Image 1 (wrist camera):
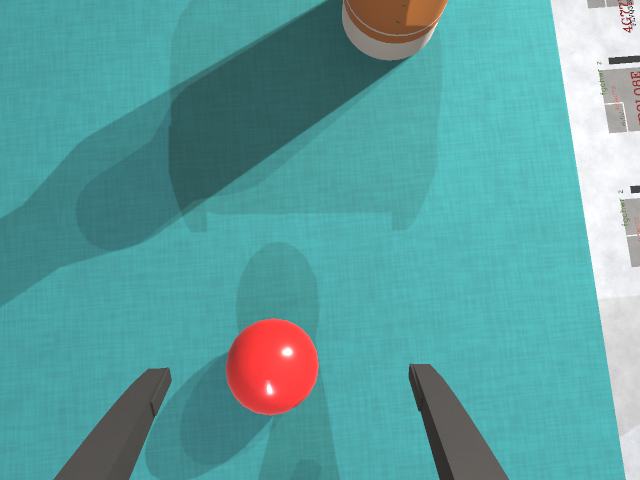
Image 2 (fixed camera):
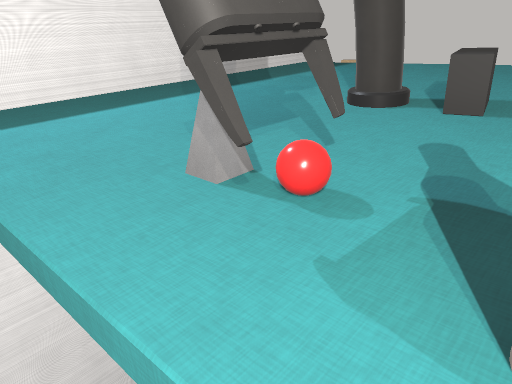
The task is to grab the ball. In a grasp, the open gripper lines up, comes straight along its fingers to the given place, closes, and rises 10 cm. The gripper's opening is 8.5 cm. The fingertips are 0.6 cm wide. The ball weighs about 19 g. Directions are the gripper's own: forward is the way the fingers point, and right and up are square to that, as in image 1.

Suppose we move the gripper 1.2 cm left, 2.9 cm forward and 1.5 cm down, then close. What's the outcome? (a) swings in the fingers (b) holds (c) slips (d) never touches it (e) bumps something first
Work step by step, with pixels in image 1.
Open fingertips: (170, 354) and (365, 351)
Their height above the table: 1.8 cm
Way in: clear.
The fingers overlap it by 2.4 cm from their tips.
Width at the pads: 3.9 cm
Once gripped, the pads press on it head-on.
Weight: about 19 g
Center of mass: (272, 365)
The pads can hold that.
Answer: b

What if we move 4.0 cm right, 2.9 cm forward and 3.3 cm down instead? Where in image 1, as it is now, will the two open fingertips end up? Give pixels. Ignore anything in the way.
(291, 383) and (477, 380)

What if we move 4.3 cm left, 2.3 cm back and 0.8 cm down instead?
(14, 446) and (286, 441)
